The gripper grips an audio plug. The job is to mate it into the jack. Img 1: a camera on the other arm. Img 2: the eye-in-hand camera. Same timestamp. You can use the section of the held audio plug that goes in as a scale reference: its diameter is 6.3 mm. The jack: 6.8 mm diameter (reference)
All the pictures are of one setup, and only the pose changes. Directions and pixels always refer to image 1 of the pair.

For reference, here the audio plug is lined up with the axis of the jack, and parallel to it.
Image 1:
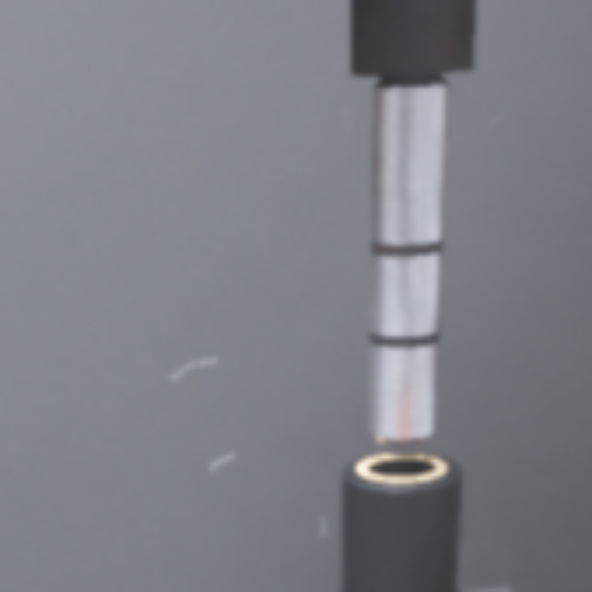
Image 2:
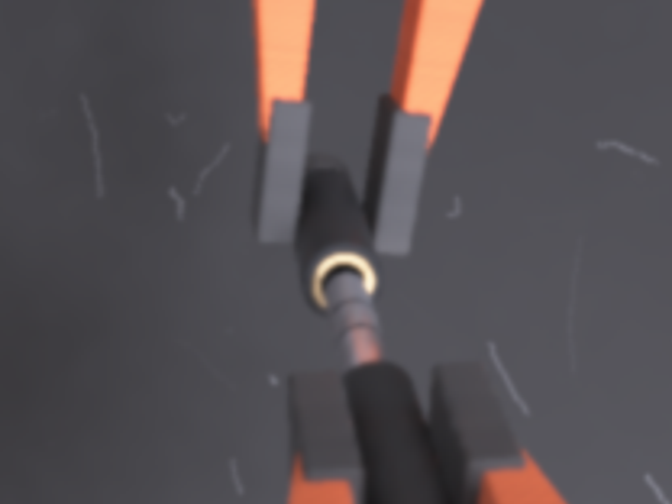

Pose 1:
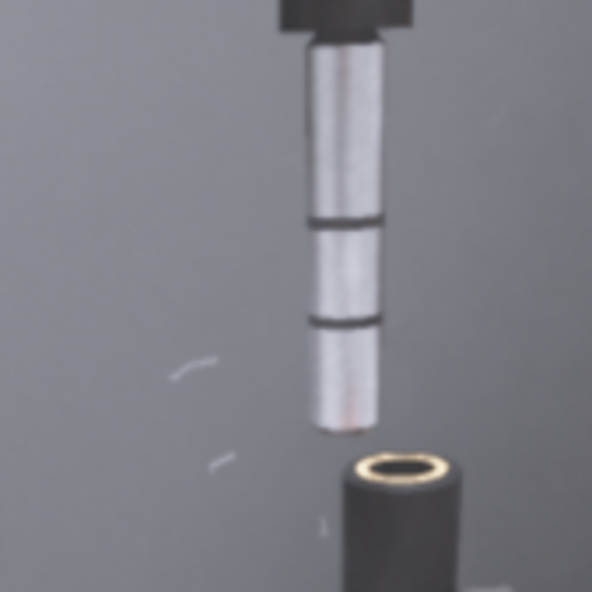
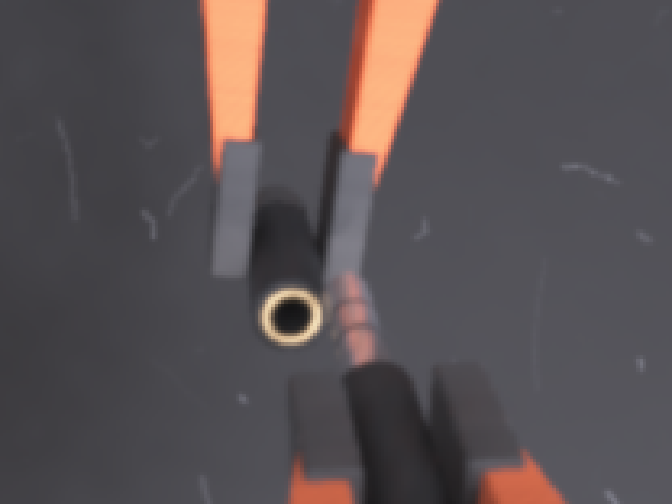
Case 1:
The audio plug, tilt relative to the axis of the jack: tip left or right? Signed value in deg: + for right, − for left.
0
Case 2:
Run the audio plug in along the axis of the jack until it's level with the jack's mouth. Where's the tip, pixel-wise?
(345, 495)

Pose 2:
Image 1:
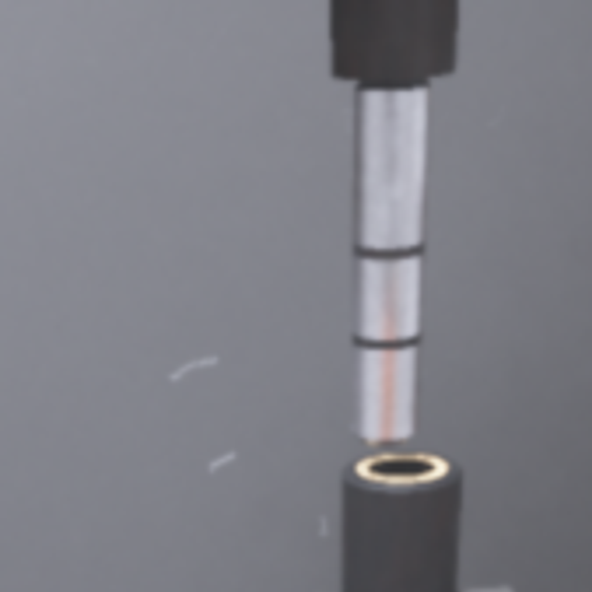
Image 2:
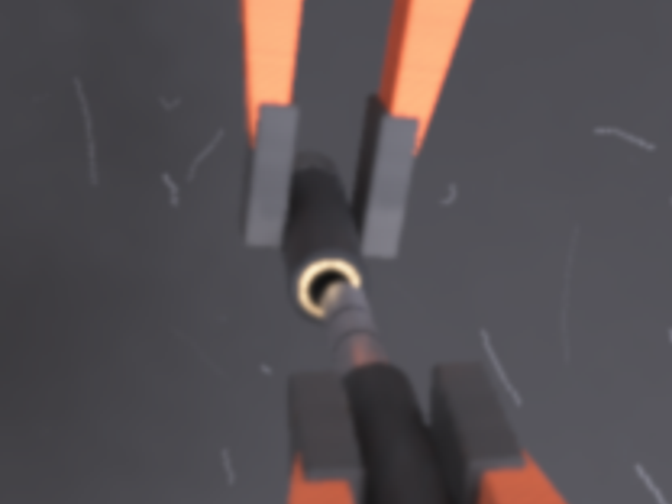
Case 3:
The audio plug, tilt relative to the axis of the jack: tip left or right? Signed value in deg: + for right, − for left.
0
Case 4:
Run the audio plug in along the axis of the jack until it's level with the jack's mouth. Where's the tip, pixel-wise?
(383, 468)

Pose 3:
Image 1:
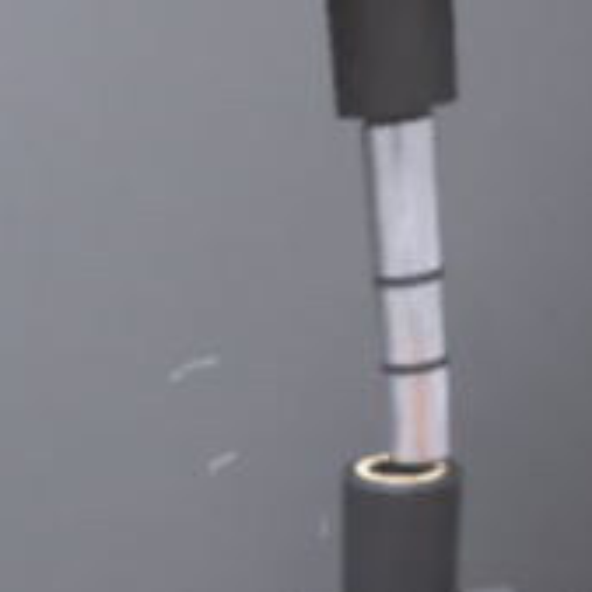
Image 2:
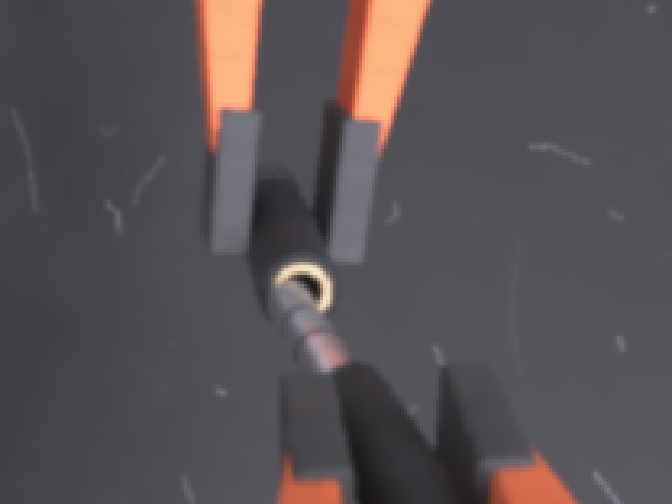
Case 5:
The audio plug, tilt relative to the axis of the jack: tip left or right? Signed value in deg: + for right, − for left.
6
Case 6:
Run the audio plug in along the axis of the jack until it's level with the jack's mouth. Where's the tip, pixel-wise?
(420, 464)
